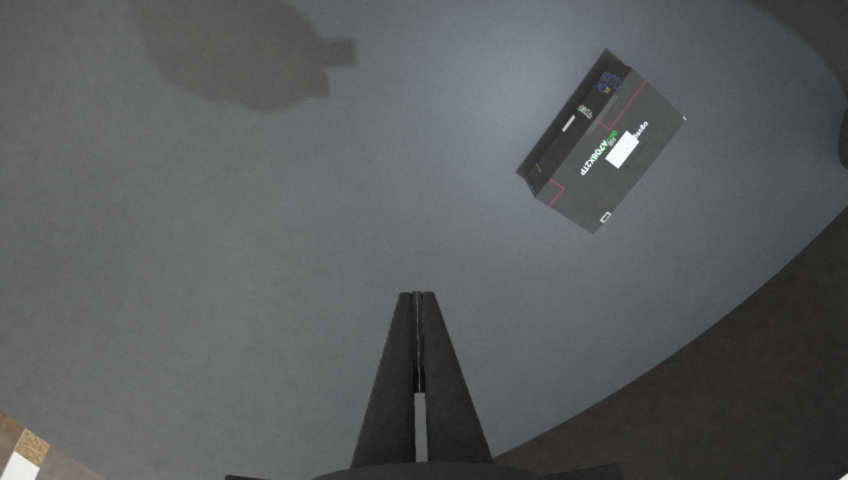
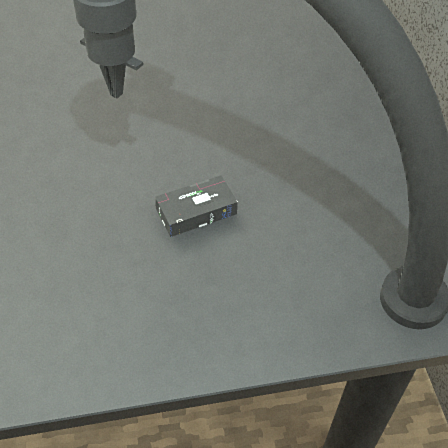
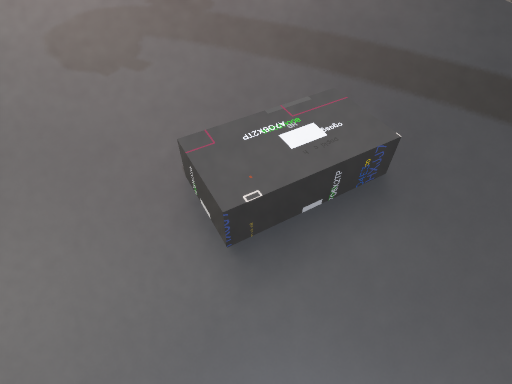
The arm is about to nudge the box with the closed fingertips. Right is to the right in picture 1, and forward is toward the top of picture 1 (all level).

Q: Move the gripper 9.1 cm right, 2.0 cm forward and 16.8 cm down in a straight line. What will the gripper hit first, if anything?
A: The table
